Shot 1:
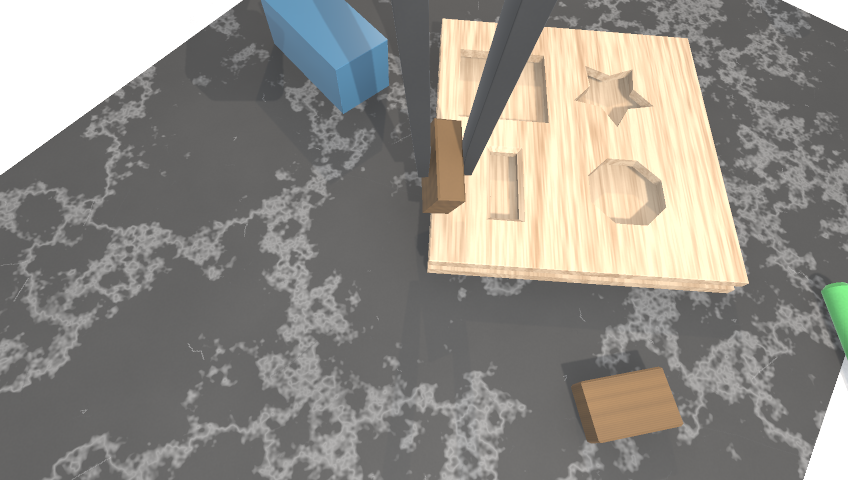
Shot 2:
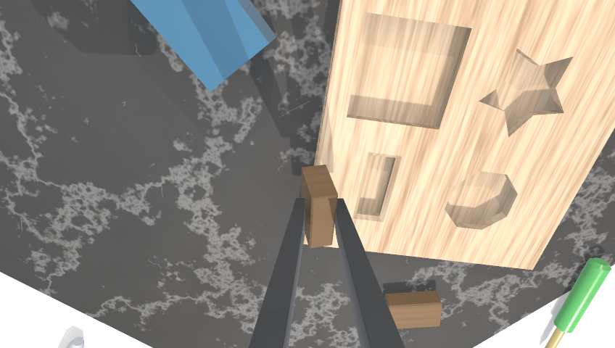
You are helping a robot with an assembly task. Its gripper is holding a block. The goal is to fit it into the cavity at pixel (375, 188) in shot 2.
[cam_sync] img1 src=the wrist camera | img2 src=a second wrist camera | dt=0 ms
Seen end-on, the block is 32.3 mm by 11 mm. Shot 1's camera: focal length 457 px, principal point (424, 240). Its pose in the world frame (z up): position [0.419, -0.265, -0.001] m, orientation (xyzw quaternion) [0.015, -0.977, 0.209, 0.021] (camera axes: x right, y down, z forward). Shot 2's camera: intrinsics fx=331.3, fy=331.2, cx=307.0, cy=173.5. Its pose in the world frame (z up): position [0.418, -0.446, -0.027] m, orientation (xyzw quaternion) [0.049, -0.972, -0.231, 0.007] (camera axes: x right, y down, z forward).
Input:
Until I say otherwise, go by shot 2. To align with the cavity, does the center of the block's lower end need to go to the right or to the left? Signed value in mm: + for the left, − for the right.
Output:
-30.5
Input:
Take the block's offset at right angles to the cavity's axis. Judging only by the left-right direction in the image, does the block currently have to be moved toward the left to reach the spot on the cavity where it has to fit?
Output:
No
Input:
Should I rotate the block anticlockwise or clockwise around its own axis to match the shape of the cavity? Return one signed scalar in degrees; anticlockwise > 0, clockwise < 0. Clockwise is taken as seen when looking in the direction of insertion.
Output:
-8
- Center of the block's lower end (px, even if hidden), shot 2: (312, 191)
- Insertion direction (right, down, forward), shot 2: [0.01, -0.45, 0.89]
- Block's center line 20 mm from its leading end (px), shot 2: (322, 222)
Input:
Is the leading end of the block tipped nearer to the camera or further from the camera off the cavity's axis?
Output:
Nearer
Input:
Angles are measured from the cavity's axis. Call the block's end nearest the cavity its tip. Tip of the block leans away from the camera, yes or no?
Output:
No
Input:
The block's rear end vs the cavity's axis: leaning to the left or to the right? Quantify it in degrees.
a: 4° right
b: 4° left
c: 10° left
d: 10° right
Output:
d
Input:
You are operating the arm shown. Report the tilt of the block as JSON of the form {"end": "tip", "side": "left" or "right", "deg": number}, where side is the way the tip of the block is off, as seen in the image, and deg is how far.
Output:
{"end": "tip", "side": "left", "deg": 10}
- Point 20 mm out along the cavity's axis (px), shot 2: (383, 211)
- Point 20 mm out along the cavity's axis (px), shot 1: (515, 155)
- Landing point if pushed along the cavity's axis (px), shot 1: (432, 182)
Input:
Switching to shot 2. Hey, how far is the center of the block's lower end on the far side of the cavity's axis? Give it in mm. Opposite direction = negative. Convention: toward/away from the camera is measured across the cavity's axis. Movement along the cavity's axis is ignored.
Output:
-7.7
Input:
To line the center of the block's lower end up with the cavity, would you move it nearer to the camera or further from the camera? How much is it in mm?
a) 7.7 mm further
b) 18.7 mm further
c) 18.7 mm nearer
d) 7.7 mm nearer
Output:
a
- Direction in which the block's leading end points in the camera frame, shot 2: [-0.21, -0.64, 0.74]
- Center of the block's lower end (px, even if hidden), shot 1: (433, 176)
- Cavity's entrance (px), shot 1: (505, 182)
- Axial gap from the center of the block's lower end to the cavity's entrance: 4.9 mm
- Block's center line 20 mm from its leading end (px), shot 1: (449, 159)
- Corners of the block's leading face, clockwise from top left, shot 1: (421, 140), (442, 142), (445, 212), (423, 211)
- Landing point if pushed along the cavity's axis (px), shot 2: (312, 186)
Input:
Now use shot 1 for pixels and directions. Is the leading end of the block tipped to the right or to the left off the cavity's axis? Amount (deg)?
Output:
Left, 17°
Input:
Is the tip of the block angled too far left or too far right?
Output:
Too far left
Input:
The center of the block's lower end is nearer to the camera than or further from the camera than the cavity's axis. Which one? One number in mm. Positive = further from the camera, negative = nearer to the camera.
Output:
-9.2
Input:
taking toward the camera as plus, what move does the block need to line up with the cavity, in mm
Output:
-9.2 mm
